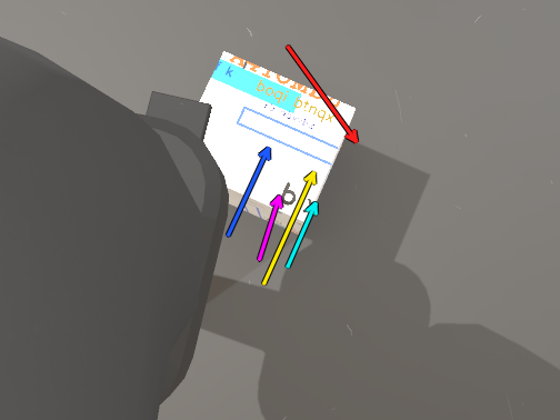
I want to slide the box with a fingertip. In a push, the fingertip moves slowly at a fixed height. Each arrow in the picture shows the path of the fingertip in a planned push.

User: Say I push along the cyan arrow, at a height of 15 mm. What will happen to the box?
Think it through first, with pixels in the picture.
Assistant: The push goes from (287, 266) to (315, 203).
In the picture, it goes mostly up.
The center of mass is at (266, 152). Projected to the push's height, it's at (267, 161).
The push's line passes right of the center of mass.
Pushing up, right of the center of mass, turns it counterclockwise.
Answer: It slides, and turns counterclockwise by about 30° (seen from above).
